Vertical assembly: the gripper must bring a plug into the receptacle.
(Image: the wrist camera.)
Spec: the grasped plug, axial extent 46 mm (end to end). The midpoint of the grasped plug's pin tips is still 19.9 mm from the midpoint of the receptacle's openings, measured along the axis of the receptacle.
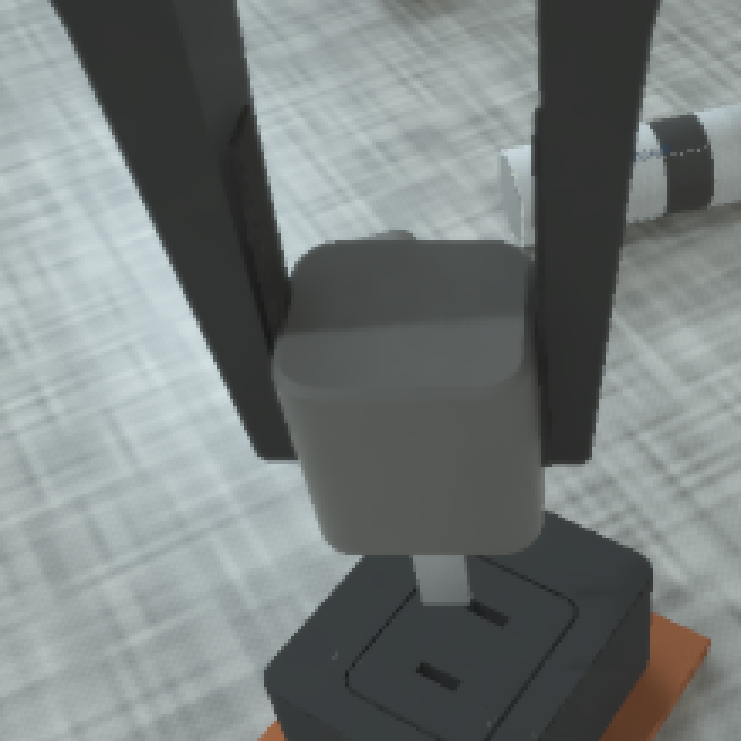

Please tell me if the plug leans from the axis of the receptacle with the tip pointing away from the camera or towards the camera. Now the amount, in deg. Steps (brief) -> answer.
If it were straight, the plug would be seen about 38° from end-on
It's seen about 35° from end-on
Its top leans 38 - 35 = 3° towards the camera, so its tip points away from the camera
=> 3 degrees away
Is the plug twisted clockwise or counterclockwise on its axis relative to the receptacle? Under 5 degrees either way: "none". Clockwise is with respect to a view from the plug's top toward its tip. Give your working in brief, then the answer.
Across its tip, its midline runs from (427, 559) to (474, 559)
Matched to the receptacle, that would run from (431, 550) to (470, 569)
So it's rolled about 30° counterclockwise
=> Counterclockwise
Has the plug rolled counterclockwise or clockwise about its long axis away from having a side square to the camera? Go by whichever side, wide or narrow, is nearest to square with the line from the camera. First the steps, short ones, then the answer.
Across its tip, its midline runs from (427, 559) to (474, 559)
Square to the camera, that would run from (427, 564) to (474, 555)
So it's rolled about 12° clockwise
=> Clockwise
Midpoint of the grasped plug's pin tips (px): (450, 559)
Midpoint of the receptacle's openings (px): (463, 644)
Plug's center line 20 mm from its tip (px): (434, 465)
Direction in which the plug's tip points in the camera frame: [0.02, 0.59, 0.81]
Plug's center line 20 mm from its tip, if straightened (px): (435, 458)
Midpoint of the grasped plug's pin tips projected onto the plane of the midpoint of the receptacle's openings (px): (463, 643)
